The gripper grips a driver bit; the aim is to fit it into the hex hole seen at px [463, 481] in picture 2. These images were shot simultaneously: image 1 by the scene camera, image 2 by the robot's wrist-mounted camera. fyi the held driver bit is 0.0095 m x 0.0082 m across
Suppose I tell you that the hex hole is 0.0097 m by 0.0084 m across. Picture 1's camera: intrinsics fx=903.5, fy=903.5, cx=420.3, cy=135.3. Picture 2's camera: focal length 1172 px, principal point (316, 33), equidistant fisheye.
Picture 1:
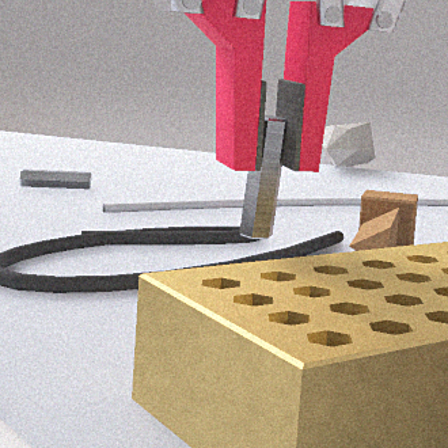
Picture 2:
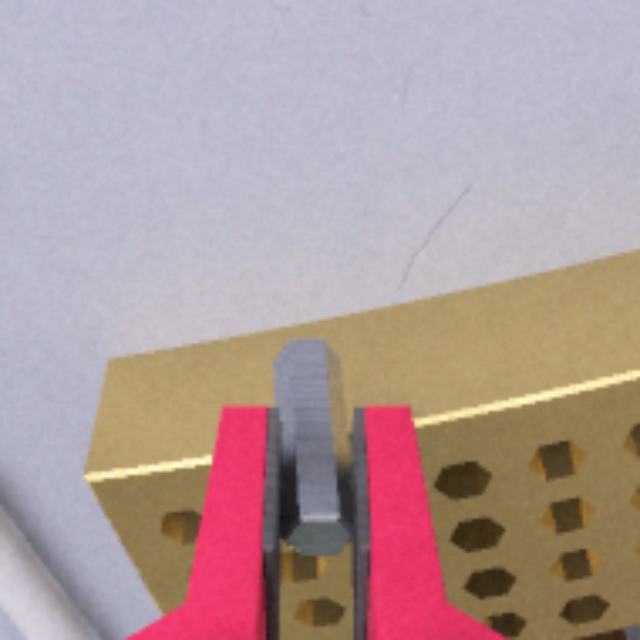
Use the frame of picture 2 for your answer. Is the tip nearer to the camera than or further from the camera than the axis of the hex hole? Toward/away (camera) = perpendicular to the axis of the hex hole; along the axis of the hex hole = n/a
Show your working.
Picture 2: tip at (306, 357), hex hole at (463, 481)
Picture 1: tip at (255, 235), hex hole at (378, 264)
Let g be the gap along the axis, d the offset away from picture 2's camera, and s the offset to the right in picture 2
s ≈ -22.1 mm
In picture 2 it looks -20.5 mm out along the axis: 0.73 g + 0.68 d + 0.05 s = -20.5
In picture 1 it looks 5.0 mm out along the axis: 0.97 g - 0.21 d + 0.12 s = 5.0
Solving: g = 1.4 mm, d = -30.0 mm
Final answer: Nearer
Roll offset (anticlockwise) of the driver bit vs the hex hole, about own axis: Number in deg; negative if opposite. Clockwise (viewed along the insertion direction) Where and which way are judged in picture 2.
-14
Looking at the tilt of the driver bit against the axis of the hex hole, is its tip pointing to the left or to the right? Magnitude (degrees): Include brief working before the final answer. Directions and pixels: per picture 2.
Tip at (306, 357)
30 mm back along its center line: (318, 518)
If it were straight, that would be at (305, 513)
The difference has a component of 12.3 px to the right
At about 8.14 px/mm, that's 12.3 / 8.14 = 1.5 mm
Its back end leans asin(1.5 / 30) = 3° that way, so its tip points to the left
Final answer: Left, 3°
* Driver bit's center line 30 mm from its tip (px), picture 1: (270, 128)
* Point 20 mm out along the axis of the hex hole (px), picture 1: (385, 188)
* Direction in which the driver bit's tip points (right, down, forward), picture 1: [-0.15, 0.98, 0.10]
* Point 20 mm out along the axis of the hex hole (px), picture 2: (475, 577)
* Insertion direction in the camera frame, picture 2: [0.00, -0.42, 0.91]
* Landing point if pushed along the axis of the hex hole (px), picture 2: (306, 350)
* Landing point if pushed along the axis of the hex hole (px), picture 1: (255, 241)
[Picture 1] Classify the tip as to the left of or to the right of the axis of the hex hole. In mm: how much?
Left, 33.2 mm
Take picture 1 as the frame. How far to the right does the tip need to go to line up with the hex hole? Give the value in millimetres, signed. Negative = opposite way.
33.2
